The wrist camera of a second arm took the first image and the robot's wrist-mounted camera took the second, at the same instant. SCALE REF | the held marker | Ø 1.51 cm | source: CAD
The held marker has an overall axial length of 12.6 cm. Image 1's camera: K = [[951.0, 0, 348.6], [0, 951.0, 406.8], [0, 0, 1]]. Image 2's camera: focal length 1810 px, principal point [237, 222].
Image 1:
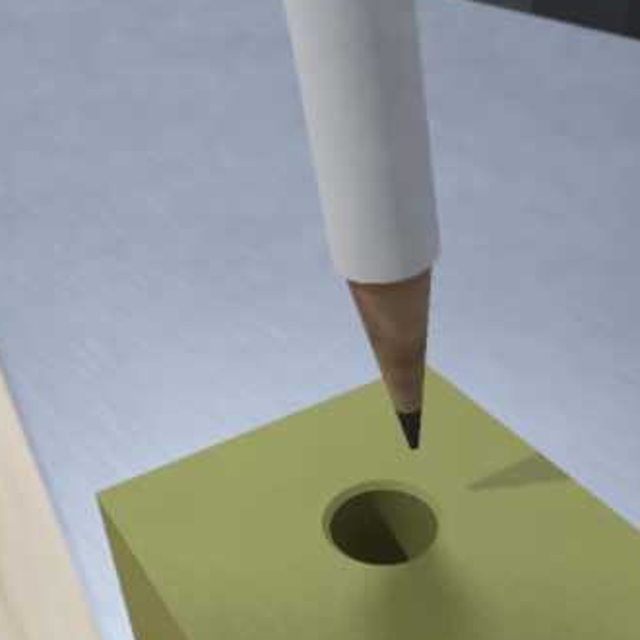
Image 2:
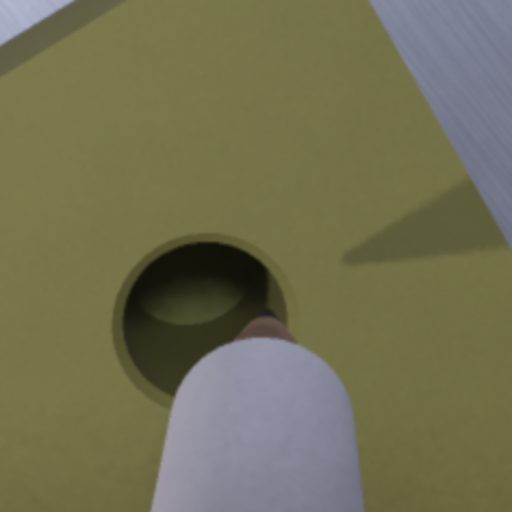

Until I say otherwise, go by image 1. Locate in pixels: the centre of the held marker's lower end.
[414, 446]

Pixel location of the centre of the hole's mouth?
[383, 520]

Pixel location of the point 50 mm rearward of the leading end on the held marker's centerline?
[371, 153]

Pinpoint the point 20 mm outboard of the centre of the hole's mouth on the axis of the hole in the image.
[381, 425]

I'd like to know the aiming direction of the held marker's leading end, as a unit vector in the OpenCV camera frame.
[0.15, 0.78, 0.60]

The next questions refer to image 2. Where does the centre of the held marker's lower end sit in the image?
[266, 315]

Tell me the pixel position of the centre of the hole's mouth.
[206, 325]

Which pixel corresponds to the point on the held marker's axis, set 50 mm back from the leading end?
[259, 491]

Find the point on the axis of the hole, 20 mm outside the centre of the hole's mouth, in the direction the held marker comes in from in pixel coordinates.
[220, 378]

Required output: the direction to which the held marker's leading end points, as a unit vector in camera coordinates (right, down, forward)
[0.03, -0.21, 0.98]

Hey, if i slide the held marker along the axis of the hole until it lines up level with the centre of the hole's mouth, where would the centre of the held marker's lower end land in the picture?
[255, 287]

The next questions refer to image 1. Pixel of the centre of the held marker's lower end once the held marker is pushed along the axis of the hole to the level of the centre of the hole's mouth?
[413, 502]

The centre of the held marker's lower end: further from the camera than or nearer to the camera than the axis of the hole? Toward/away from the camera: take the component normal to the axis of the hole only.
Further

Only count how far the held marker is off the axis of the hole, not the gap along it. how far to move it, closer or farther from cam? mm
closer, 4.4 mm

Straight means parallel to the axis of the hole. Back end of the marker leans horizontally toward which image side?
Left

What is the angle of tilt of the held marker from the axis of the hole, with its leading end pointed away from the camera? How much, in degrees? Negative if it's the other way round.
+1
